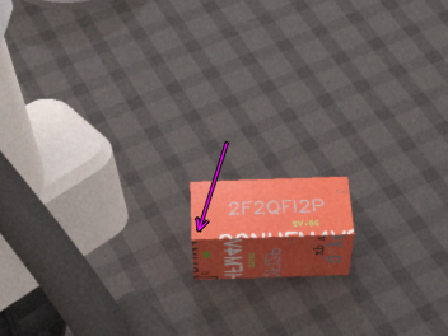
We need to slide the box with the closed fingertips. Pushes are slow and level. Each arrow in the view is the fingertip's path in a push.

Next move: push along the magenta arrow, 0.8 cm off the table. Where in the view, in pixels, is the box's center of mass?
(270, 228)

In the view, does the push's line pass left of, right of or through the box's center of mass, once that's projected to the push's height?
Left of it

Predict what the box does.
It slides, and turns counterclockwise by about 25° (seen from above).
